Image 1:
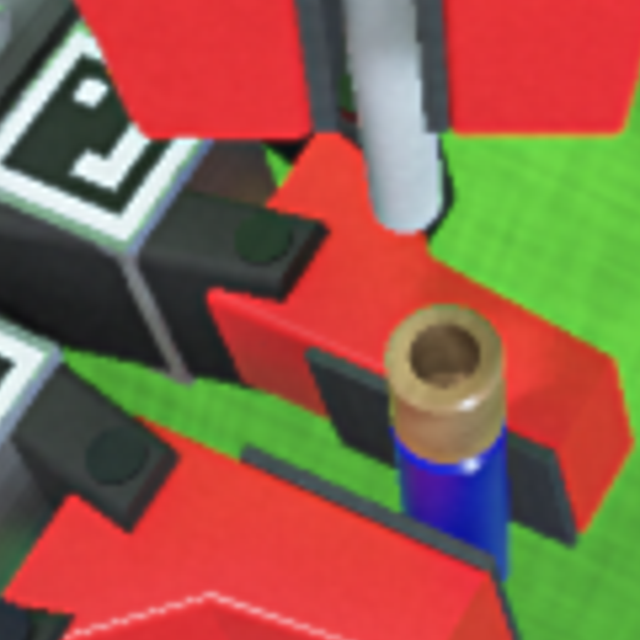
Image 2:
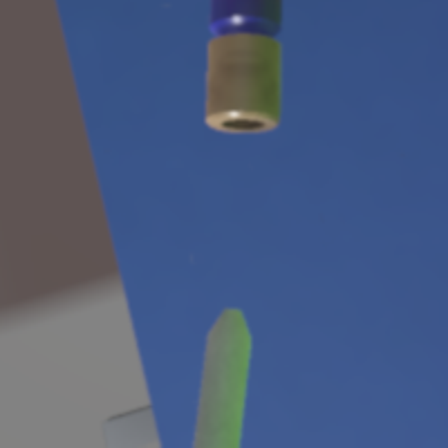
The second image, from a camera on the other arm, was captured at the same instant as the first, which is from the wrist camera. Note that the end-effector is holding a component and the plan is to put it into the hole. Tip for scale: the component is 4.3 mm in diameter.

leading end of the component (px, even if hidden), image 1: (407, 214)
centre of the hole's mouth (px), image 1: (444, 355)
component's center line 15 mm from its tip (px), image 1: (396, 116)
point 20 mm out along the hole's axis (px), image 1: (434, 212)
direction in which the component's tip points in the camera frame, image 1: [-0.02, 0.42, 0.91]
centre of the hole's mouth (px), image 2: (243, 124)
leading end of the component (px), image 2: (232, 309)
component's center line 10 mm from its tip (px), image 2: (219, 418)
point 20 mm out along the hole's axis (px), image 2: (238, 321)
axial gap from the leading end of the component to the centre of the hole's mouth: 19 mm
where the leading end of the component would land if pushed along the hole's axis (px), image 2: (238, 120)
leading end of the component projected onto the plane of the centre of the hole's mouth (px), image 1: (419, 349)

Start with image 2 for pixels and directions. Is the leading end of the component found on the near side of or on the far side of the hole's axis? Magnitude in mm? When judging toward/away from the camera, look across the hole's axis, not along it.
near side, 2 mm

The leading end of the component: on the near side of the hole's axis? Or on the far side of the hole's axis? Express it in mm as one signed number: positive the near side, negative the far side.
2

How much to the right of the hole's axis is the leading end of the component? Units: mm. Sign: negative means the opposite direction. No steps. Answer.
-1

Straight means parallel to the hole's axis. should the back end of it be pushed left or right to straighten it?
right

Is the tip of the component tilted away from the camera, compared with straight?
No
